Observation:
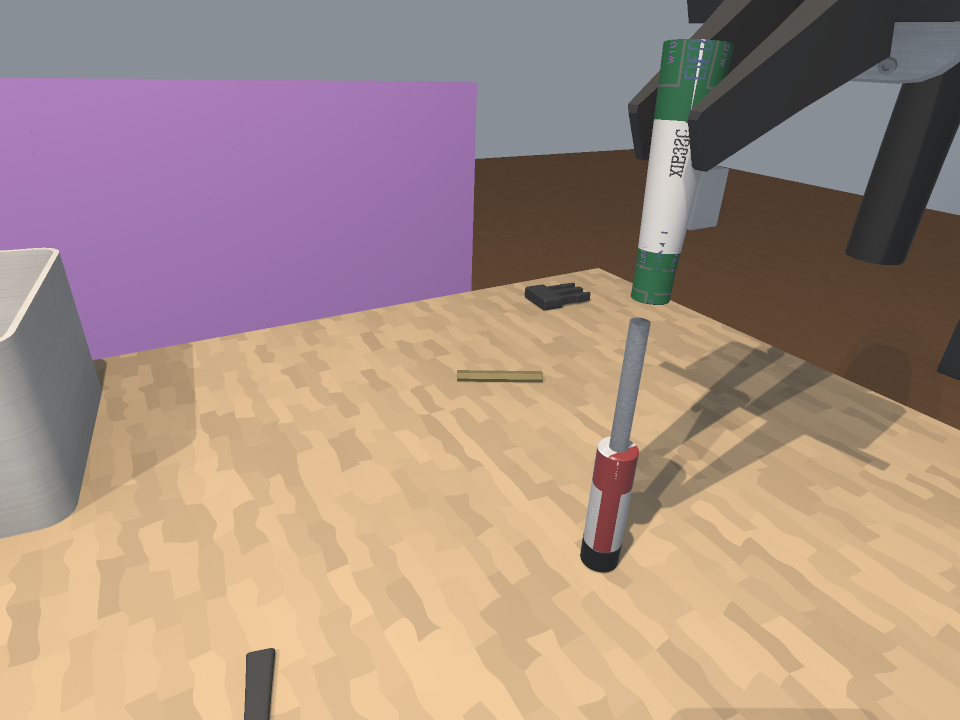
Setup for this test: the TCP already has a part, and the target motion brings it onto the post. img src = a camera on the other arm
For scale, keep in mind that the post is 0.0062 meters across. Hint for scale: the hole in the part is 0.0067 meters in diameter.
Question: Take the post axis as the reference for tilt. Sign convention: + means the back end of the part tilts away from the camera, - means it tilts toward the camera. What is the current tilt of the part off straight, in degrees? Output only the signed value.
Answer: +6
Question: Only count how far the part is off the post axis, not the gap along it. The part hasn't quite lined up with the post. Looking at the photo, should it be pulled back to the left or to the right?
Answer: It should be pulled back to the left.
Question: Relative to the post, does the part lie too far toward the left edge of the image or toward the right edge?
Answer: It lies too far toward the right edge.
